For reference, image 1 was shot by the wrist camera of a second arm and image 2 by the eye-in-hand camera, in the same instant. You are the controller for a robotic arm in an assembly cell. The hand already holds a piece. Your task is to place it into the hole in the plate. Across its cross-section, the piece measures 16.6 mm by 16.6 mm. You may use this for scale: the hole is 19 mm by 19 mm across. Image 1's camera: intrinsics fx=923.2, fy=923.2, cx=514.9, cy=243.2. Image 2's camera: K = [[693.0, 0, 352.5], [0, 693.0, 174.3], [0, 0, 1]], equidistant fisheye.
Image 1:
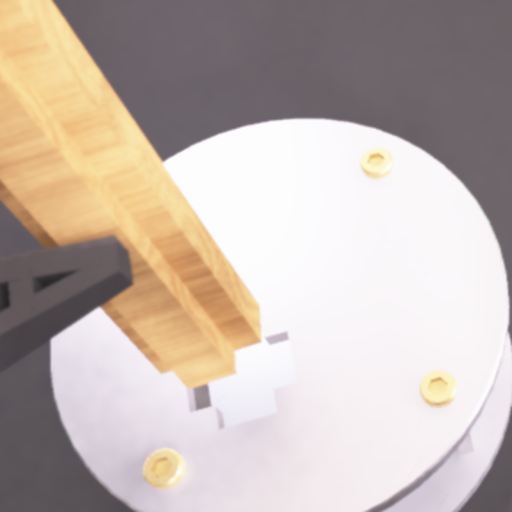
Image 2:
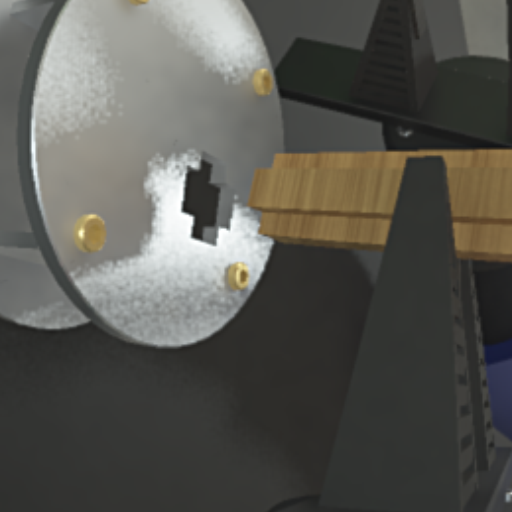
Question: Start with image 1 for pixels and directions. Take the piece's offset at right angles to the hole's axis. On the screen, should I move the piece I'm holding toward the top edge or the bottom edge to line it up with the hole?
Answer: top
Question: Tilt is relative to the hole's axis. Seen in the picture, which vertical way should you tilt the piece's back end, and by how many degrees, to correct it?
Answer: Down, 12°
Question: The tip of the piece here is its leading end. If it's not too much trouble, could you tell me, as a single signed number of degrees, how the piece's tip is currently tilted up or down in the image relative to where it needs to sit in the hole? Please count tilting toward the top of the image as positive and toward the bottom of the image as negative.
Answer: -12°
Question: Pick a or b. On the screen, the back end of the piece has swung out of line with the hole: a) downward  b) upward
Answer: b
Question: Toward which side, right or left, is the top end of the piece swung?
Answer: left
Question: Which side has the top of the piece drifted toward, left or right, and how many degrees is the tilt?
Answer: Left, 9°
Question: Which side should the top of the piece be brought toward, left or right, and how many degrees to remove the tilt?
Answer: Right, 9°
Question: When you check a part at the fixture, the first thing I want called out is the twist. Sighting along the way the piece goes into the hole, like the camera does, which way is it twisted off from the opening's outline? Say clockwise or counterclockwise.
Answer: clockwise
